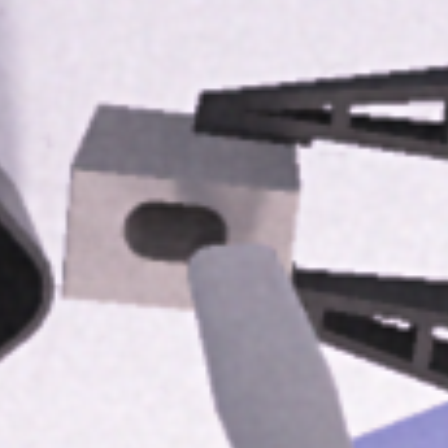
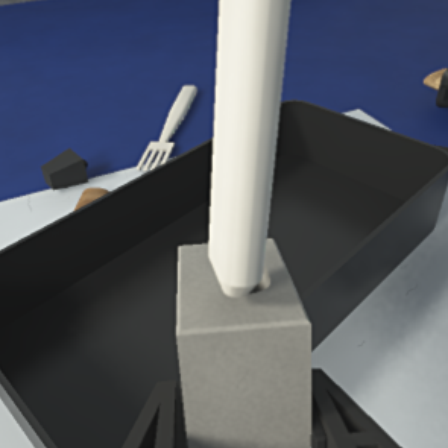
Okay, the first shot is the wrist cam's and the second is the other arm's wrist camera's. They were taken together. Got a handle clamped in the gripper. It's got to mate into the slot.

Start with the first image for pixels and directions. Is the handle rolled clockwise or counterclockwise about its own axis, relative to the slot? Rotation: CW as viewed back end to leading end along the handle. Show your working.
Across its leading end, its midline runs from [203, 264] to [258, 259]
Matched to the slot, that would run from [203, 260] to [258, 263]
So it's rolled about 9° counterclockwise
Answer: Counterclockwise
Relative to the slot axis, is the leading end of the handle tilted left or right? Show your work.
Leading end at [231, 261]
50 mm back along its center line: [274, 391]
If it were straight, that would be at [225, 429]
The difference has a component of 44.6 px right
At about 8.83 px/mm, that's 44.6 / 8.83 = 5.1 mm
Its back end leans asin(5.1 / 50) = 6° that way, so its leading end points left
Answer: Left
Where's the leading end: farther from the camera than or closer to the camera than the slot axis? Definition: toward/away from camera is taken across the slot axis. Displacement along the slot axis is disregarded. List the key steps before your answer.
The first image: leading end at [231, 261], slot at [175, 233]
The second image: leading end at [233, 283], slot at [243, 273]
Let g be the gap along the axis, d the offset away from the first image's camera, and s the offset to the right in the first image
s ≈ 8.8 mm
In the first image it looks 3.1 mm out along the axis: 0.36 g + 0.93 d - 0.06 s = 3.1
In the second image it looks -1.7 mm out along the axis: 0.89 g - 0.05 d - 0.46 s = -1.7
Solving: g = 2.8 mm, d = 2.8 mm
Answer: Farther
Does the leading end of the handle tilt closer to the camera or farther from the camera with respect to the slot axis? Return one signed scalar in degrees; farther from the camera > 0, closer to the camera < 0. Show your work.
Leading end at [231, 261]
50 mm back along its center line: [274, 391]
If it were straight, that would be at [225, 429]
The difference has a component of 39.5 px closer to the camera
At about 7.94 px/mm, that's 39.5 / 7.94 = 5.0 mm
Its back end leans asin(5.0 / 50) = 6° that way, so its leading end points farther from the camera
Answer: 6
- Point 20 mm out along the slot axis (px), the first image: [167, 285]
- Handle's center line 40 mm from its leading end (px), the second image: [249, 50]
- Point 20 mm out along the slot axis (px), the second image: [238, 176]
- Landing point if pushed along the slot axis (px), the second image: [234, 297]
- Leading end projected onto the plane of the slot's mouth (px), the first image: [231, 254]
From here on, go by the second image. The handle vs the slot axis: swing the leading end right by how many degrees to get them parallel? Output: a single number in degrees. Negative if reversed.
6
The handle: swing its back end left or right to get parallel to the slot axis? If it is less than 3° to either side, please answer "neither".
Left
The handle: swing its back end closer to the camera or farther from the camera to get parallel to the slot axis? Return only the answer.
Farther
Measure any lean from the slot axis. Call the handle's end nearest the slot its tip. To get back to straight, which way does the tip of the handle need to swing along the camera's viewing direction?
Toward the camera
